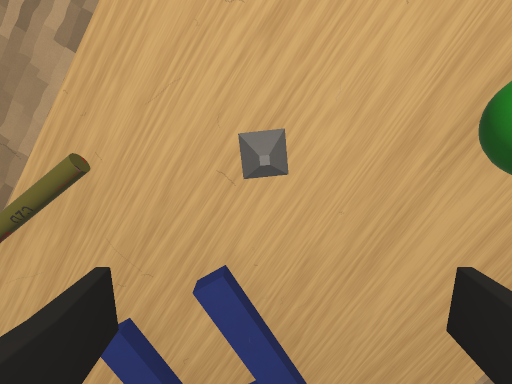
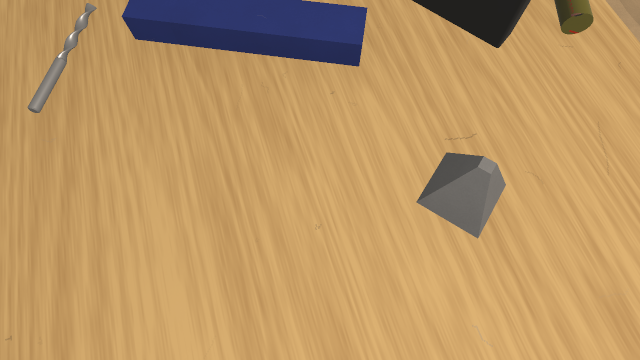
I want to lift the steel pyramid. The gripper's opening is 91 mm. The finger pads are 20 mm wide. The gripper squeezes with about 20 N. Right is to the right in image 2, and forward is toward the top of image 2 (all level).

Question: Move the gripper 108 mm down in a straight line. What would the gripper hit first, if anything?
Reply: Nothing
